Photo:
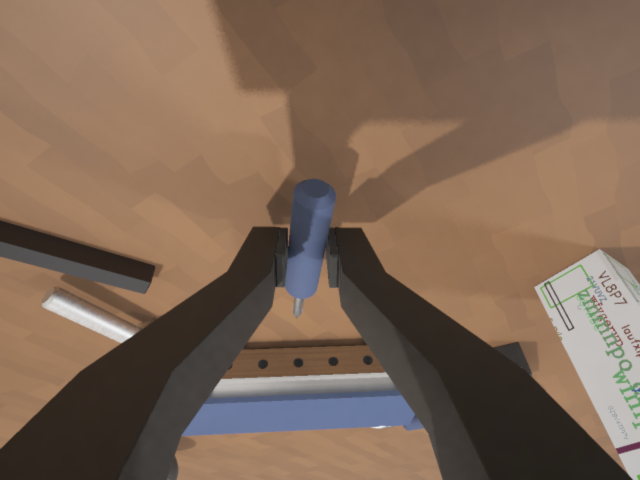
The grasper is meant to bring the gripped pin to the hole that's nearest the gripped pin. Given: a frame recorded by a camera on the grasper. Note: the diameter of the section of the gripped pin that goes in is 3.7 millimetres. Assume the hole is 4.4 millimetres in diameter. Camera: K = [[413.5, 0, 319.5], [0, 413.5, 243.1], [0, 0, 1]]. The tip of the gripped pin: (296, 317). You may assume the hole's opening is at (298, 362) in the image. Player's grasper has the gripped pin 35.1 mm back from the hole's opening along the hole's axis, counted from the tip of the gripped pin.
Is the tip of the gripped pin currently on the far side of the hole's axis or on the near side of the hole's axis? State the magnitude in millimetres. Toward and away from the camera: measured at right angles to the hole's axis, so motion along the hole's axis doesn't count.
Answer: 0 mm
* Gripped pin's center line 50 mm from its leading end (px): (309, 230)
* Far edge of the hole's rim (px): (298, 357)
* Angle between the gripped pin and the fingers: 60.4°
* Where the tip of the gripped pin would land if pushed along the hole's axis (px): (296, 362)
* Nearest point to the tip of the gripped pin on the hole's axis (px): (298, 318)
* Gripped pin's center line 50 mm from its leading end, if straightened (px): (295, 220)
